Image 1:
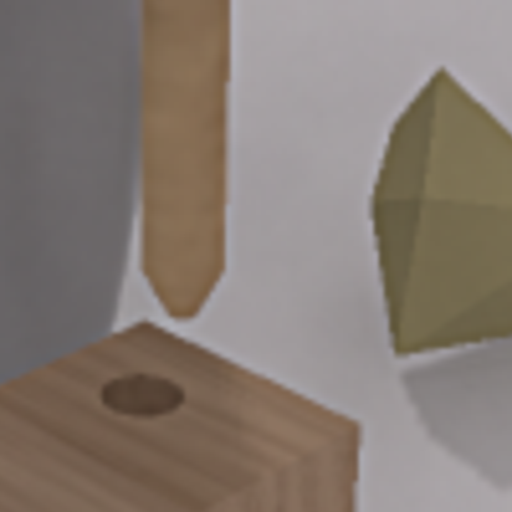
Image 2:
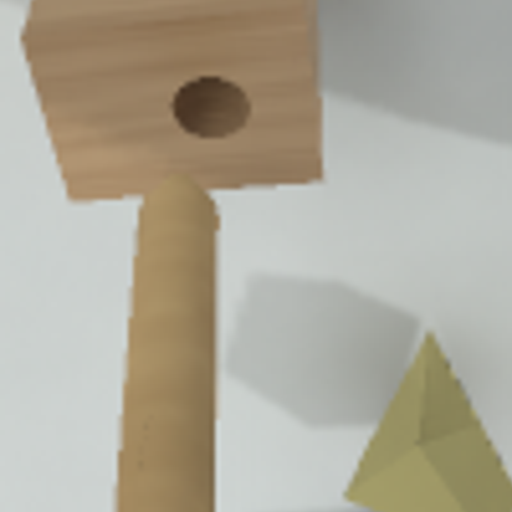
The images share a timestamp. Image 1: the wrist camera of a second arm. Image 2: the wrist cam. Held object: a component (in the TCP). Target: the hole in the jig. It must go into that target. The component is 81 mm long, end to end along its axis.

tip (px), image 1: (182, 313)
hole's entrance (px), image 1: (142, 395)
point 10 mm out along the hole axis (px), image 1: (144, 314)
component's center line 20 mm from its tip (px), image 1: (184, 138)
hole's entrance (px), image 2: (211, 108)
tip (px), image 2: (180, 183)
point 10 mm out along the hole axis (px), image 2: (206, 161)
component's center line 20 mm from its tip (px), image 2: (173, 313)
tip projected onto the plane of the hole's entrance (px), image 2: (186, 126)
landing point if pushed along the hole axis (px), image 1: (179, 399)
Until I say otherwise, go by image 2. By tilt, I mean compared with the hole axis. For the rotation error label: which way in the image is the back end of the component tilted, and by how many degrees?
Right, 2°
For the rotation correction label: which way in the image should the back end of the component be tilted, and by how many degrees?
Left, 2°
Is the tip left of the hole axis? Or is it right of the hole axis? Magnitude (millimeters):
2.8 mm left
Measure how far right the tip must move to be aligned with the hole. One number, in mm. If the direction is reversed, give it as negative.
2.8
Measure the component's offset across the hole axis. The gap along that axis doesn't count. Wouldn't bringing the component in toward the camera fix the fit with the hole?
Yes
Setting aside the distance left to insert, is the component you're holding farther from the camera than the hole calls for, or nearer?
Farther
